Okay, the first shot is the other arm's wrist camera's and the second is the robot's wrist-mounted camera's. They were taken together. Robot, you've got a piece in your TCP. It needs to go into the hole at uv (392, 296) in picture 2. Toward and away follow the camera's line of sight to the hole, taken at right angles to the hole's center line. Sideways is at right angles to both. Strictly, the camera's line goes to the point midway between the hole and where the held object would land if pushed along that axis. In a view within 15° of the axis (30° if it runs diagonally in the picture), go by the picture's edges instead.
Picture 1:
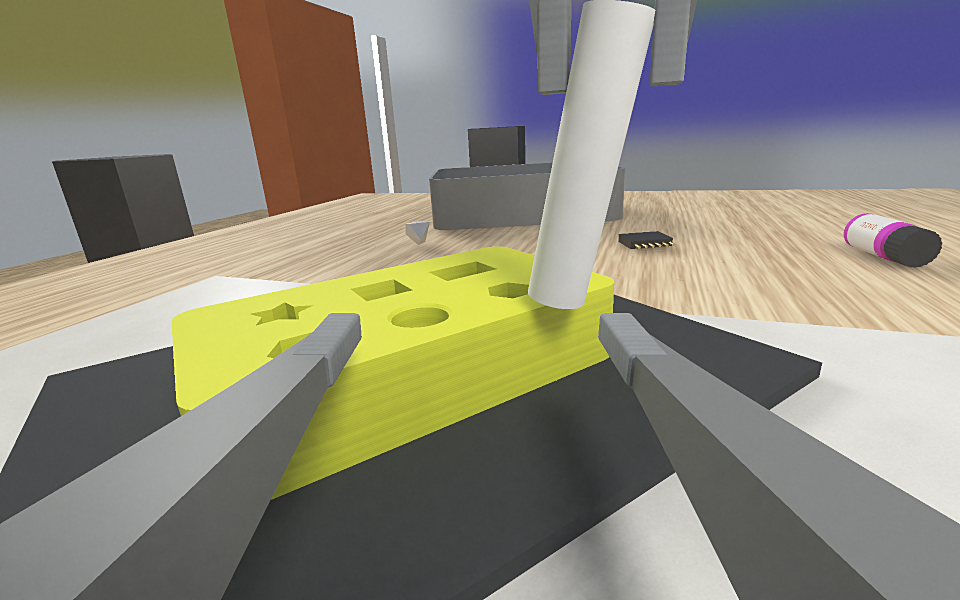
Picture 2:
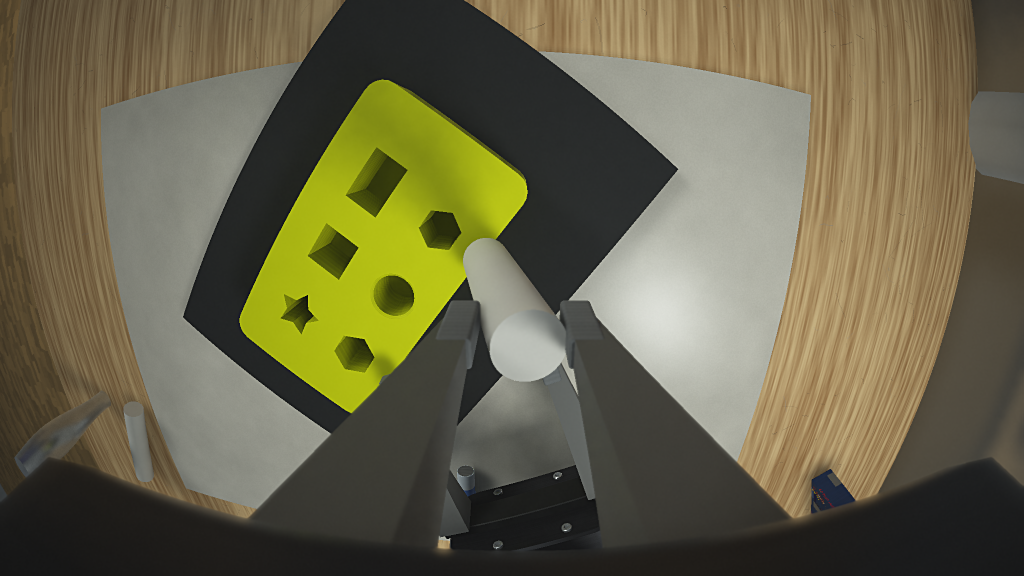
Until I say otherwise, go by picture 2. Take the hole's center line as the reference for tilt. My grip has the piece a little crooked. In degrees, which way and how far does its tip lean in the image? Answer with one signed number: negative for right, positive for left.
9°
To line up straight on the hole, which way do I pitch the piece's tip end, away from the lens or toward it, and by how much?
Toward the lens, 6°
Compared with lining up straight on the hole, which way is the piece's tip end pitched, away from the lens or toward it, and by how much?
Away from the lens, 6°
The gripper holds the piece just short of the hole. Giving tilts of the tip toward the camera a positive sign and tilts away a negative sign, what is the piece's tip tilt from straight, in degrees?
-6°
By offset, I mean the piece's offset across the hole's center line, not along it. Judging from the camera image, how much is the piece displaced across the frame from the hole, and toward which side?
24.7 mm toward the right
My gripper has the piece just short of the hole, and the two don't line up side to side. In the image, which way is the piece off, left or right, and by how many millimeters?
Right, 24.7 mm
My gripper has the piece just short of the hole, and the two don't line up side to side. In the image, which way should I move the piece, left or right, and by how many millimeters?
Left, 24.7 mm
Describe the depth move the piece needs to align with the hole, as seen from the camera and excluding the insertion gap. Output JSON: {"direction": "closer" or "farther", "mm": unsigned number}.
{"direction": "farther", "mm": 35.2}
